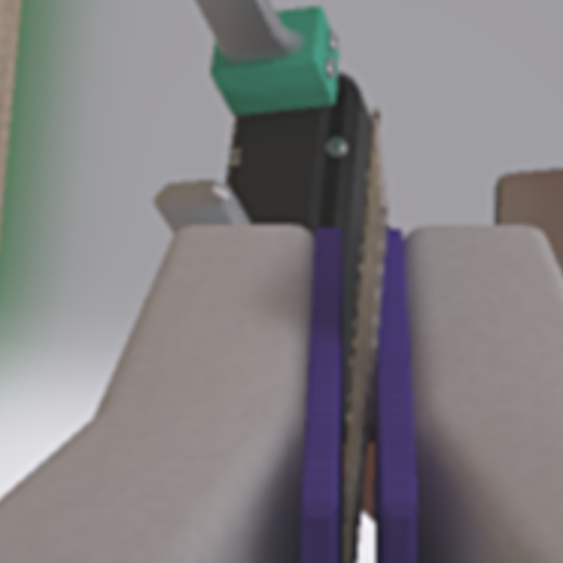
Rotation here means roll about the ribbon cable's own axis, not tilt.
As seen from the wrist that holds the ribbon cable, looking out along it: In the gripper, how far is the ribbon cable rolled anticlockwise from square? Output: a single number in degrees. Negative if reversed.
-5
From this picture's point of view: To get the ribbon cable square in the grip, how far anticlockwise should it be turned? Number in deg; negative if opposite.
5
